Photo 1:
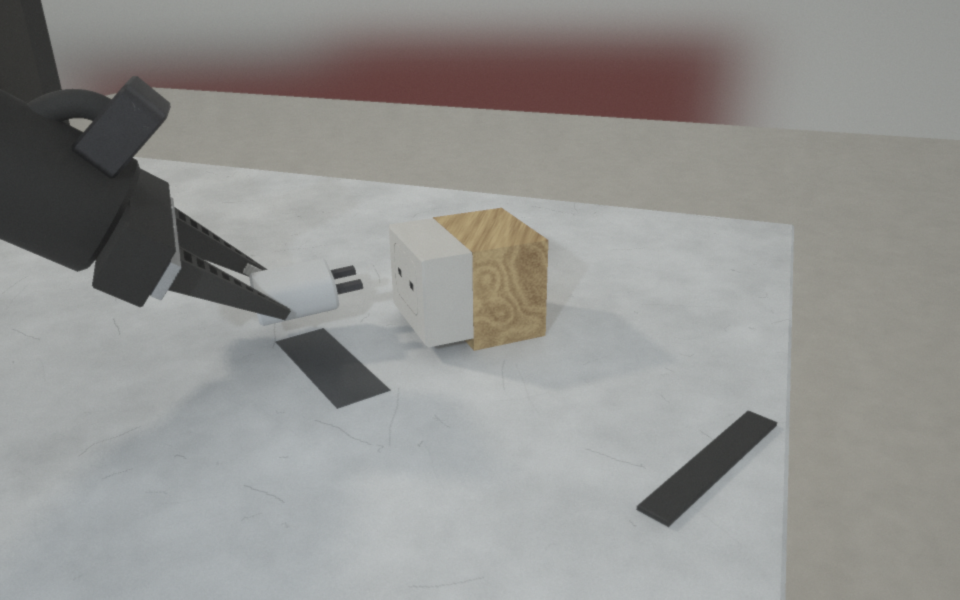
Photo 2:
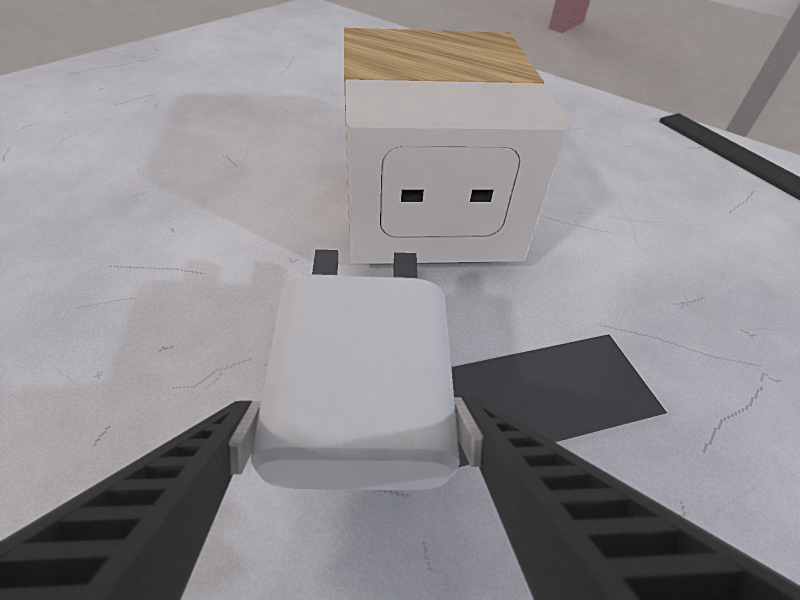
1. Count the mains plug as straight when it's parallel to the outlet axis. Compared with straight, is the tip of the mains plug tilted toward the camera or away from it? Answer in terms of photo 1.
The tip is tilted 5° toward the camera.

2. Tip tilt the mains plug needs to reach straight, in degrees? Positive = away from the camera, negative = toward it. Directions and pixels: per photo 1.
+5°

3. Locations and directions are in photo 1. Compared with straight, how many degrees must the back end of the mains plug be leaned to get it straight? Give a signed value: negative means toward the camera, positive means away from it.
-5°

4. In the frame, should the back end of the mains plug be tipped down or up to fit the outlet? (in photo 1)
up

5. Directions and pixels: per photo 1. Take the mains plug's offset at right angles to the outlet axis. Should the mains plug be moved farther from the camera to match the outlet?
No

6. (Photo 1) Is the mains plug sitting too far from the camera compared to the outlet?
Yes

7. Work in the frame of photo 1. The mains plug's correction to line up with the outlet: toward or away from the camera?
Toward

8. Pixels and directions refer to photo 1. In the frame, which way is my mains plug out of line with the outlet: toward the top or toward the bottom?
top

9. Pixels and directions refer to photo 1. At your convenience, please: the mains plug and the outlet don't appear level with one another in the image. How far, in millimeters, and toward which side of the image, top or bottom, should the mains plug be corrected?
Toward the bottom, 5.8 mm

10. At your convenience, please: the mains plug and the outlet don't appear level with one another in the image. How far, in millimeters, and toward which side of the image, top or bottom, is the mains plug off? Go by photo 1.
Toward the top, 5.8 mm
